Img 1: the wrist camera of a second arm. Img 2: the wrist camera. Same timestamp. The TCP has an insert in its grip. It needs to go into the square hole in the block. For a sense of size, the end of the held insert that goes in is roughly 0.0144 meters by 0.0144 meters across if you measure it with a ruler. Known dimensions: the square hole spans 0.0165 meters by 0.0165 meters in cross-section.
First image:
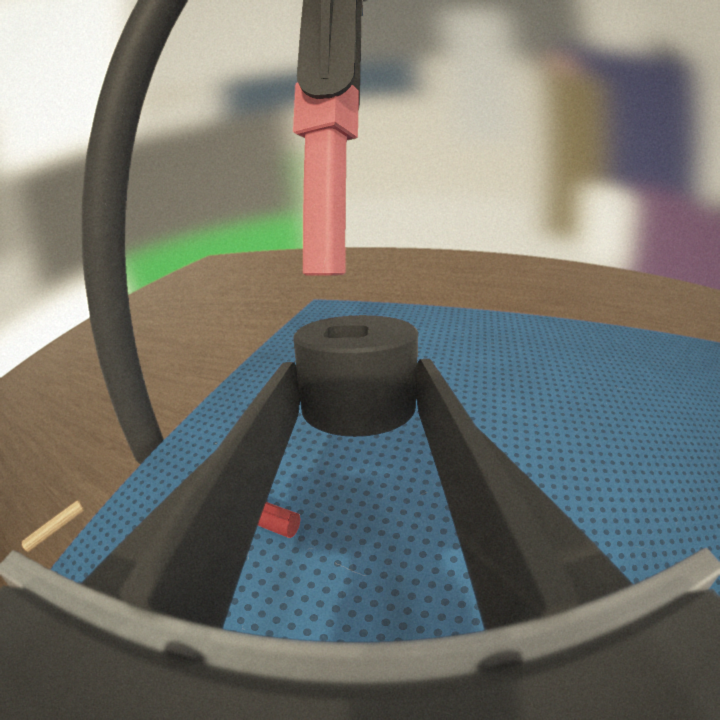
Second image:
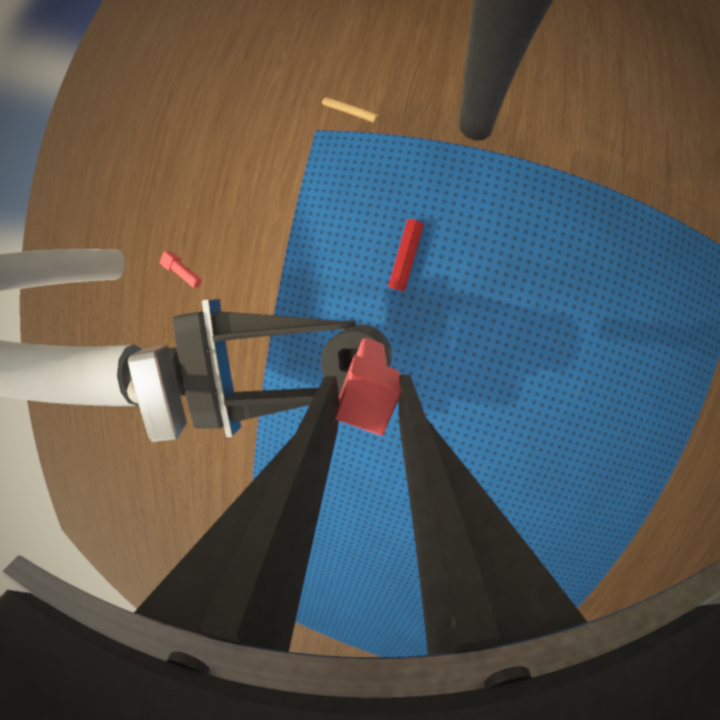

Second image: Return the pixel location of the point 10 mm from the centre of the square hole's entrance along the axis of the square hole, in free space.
[347, 363]
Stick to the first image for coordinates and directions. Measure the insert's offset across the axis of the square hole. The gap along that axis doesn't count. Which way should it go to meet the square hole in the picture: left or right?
Right
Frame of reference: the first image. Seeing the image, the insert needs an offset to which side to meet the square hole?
The right
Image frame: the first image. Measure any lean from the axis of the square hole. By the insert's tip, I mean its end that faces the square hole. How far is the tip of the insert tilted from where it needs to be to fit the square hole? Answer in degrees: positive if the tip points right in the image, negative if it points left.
-3°
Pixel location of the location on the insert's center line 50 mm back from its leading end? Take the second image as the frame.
[369, 374]
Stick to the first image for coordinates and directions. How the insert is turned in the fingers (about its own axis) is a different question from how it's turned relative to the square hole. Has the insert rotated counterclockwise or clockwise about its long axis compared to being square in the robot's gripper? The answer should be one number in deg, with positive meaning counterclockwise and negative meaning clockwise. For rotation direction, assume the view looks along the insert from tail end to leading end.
-22
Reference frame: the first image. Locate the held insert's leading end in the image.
[324, 275]
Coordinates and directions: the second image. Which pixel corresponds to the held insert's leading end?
[370, 351]
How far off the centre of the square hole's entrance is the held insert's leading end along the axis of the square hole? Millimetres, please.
19.8 mm
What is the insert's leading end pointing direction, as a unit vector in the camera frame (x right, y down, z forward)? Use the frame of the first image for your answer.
[-0.01, 0.97, 0.26]
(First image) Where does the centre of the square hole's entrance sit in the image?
[346, 331]
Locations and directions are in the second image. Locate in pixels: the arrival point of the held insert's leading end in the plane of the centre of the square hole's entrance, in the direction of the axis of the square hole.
[373, 345]
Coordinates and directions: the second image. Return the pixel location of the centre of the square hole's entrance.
[350, 360]
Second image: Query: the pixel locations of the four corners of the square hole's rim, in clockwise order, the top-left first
[337, 348], [361, 348], [362, 371], [339, 371]
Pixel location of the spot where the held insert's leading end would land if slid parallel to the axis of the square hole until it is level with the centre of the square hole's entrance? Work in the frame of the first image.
[327, 320]
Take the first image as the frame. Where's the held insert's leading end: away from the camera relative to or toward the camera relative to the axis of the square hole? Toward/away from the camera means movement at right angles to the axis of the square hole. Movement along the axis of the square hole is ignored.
Away
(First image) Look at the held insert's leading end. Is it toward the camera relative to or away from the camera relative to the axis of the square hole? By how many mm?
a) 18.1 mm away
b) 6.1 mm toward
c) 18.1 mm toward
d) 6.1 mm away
a
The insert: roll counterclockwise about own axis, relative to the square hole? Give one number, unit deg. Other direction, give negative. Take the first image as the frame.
-23
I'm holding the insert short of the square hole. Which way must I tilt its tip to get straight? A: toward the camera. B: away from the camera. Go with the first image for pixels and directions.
B
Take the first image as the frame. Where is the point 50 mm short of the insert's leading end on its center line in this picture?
[325, 160]
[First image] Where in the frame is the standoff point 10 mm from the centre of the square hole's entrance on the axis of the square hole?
[345, 305]
